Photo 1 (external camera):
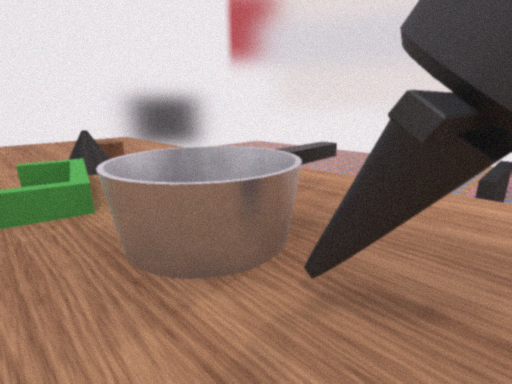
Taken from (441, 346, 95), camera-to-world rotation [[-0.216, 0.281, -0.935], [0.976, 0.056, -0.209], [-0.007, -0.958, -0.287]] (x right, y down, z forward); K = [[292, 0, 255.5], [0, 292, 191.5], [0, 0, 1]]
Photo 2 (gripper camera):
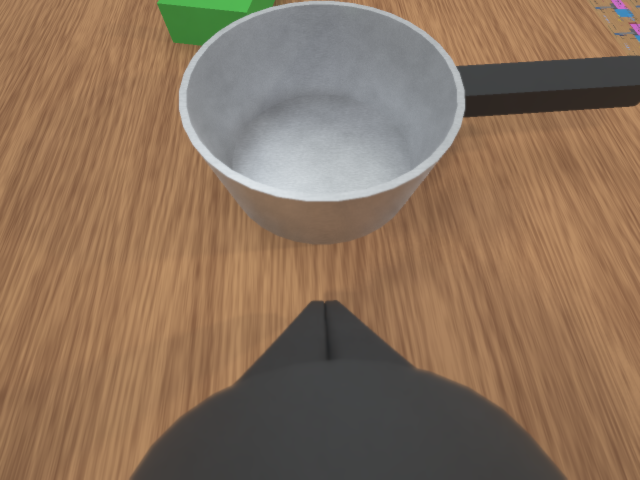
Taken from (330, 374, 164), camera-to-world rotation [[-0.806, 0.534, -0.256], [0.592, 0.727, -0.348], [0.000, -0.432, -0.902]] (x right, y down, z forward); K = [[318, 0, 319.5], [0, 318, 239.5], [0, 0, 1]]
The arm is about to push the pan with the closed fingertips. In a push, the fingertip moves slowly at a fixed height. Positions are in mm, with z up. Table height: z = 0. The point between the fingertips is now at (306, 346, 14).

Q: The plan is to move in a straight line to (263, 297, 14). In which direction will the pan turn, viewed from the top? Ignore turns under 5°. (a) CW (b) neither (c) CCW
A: b

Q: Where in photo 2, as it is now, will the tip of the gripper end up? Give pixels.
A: (333, 191)

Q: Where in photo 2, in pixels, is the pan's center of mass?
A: (333, 135)

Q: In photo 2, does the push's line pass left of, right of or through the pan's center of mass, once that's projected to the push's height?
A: Through it
